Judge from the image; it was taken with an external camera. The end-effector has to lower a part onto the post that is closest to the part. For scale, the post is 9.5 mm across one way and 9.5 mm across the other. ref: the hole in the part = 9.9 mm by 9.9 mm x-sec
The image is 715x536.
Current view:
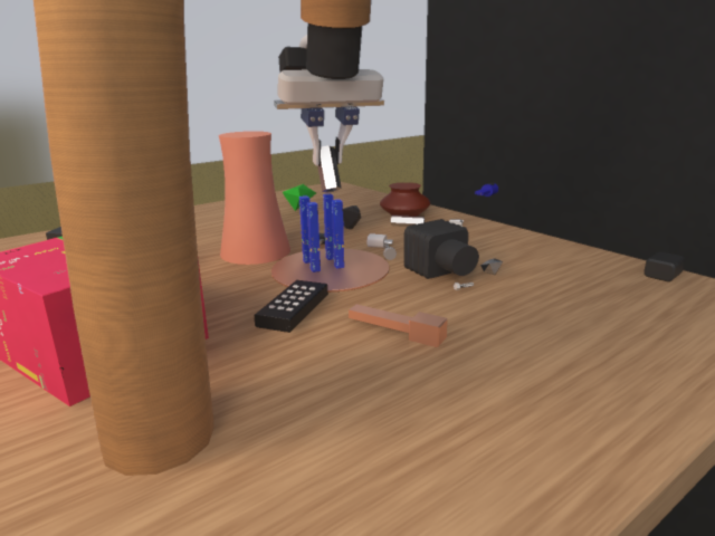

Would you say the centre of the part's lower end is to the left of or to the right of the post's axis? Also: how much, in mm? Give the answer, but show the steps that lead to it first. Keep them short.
Bottom at (331, 190), post at (328, 194)
Gap along the axis ≈ 5.4 mm
Pushed straight on, it lands at (332, 194)
Its miss has a component of 3.8 px to the right
Scale that way ≈ 0.91 px/mm
Offset = 3.8 / 0.91 = 4.2 mm
Answer: Right, 4.2 mm

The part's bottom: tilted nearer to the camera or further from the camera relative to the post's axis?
Nearer

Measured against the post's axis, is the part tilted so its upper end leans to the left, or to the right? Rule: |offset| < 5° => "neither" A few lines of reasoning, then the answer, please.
Bottom at (331, 190)
30 mm back along its center line: (327, 163)
If it were straight, that would be at (330, 162)
The difference has a component of 3.8 px to the left
At about 0.92 px/mm, that's 3.8 / 0.92 = 4.1 mm
Its upper end leans asin(4.1 / 30) = 8° that way, so its bottom points to the right
Answer: Left
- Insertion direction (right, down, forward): [0.02, 0.93, 0.36]
